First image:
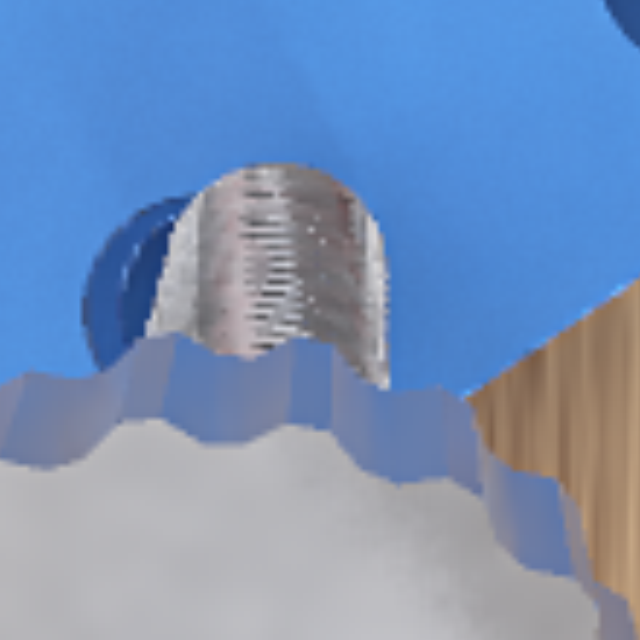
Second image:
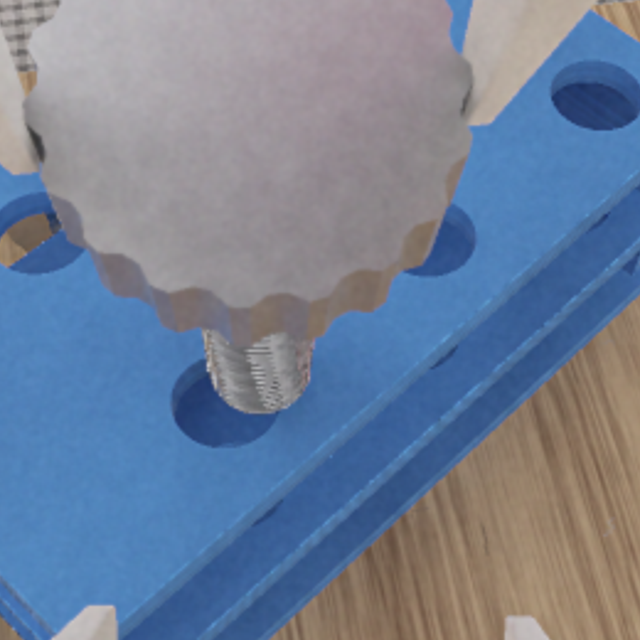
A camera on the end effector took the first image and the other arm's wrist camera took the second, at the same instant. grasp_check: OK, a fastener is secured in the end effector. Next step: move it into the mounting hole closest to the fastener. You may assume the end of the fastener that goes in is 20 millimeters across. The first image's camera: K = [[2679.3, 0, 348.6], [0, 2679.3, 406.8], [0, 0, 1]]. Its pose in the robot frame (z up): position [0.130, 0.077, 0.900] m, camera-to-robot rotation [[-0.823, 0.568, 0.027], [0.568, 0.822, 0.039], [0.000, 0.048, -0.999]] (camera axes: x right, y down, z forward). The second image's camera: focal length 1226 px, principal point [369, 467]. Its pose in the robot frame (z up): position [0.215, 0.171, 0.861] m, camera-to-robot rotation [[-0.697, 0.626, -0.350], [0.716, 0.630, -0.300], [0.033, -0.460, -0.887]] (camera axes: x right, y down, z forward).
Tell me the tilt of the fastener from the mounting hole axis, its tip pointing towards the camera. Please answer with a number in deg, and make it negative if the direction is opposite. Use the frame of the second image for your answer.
-17
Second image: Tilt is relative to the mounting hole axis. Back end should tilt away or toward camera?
away
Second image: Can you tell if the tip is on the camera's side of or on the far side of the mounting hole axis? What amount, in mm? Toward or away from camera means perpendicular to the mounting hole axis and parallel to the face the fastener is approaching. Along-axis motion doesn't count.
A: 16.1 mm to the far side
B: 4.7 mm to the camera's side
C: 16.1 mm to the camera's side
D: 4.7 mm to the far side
D
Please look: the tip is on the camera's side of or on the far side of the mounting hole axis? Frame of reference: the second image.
far side
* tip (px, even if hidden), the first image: [278, 263]
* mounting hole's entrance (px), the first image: [198, 311]
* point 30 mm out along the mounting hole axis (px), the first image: [177, 316]
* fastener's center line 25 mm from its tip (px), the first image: [268, 350]
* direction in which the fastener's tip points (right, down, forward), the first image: [0.01, -0.33, 0.94]
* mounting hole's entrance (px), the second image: [225, 400]
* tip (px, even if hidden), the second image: [259, 367]
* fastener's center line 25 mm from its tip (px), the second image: [258, 328]
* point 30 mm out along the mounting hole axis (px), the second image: [213, 310]
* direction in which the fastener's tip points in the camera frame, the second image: [-0.08, 0.19, 0.98]
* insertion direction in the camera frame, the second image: [-0.03, 0.46, 0.89]
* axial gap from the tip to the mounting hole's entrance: 3.0 mm
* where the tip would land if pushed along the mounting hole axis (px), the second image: [260, 375]
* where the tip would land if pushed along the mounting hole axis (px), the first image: [279, 263]
